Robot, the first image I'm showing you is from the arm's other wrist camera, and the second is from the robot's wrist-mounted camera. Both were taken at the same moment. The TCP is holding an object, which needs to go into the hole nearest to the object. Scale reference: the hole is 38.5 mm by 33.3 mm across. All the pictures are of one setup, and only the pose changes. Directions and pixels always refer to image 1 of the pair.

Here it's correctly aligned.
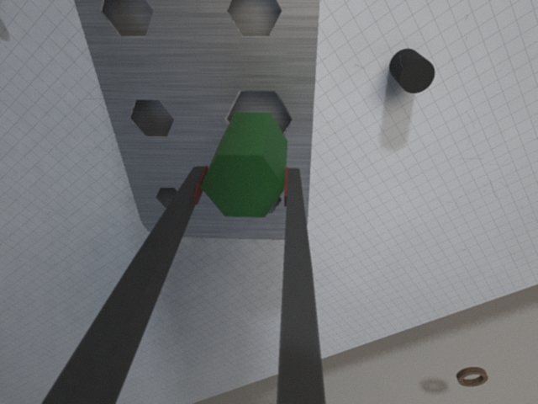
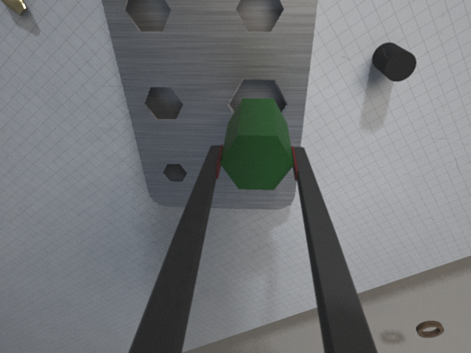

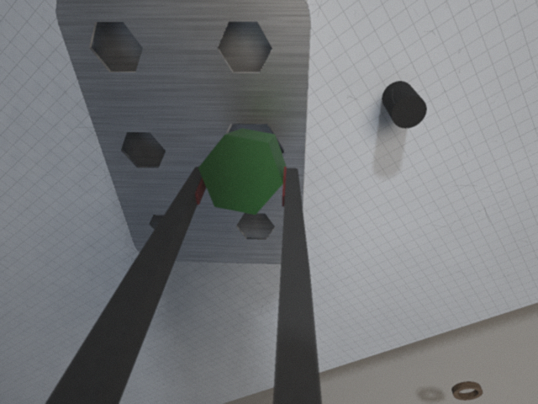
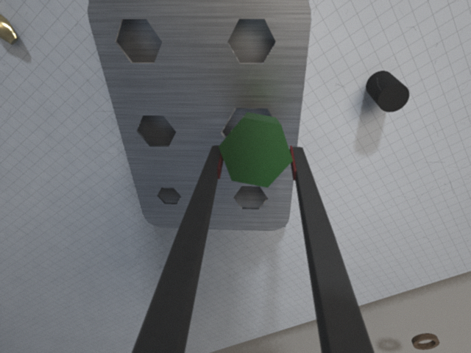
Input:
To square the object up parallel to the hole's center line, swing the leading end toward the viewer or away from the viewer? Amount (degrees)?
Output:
20.2° toward
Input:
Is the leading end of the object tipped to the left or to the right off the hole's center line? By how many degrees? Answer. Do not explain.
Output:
5.3° right
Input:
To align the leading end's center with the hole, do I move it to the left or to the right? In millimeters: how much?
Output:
3 mm left
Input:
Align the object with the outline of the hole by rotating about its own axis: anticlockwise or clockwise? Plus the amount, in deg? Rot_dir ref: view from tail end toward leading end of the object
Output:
9.9° anticlockwise
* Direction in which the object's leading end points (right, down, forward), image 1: [0.05, -0.24, 0.97]
